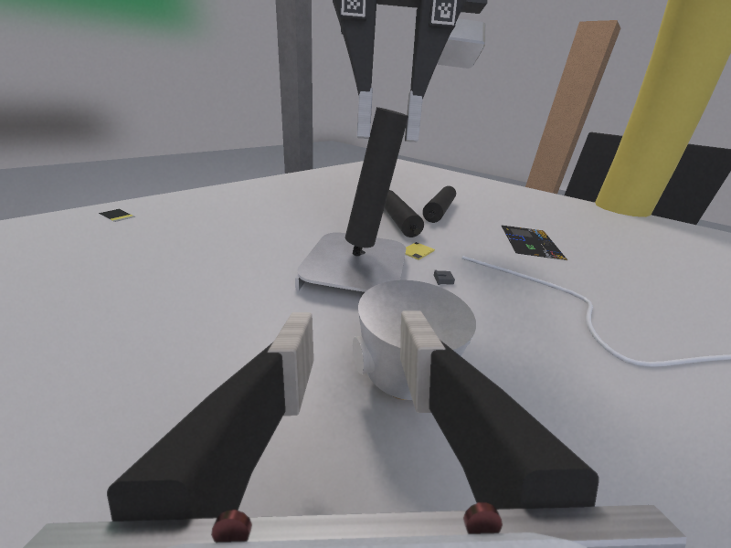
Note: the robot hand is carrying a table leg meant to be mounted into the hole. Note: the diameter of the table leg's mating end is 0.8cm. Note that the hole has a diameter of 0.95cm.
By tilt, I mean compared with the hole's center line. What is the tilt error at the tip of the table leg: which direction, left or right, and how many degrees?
Left, 9.3°
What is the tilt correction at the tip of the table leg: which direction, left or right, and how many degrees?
Right, 9.3°
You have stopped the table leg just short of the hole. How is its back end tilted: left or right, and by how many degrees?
Right, 9.3°
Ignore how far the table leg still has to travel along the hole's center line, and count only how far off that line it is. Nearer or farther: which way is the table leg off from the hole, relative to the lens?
Nearer
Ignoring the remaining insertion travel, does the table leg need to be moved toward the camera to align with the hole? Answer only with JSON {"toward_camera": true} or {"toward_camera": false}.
{"toward_camera": false}
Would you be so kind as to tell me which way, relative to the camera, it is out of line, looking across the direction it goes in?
Toward the camera
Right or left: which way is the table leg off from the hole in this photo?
It's off to the left.
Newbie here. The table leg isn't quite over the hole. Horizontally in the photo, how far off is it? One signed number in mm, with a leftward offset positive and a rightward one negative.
+3 mm
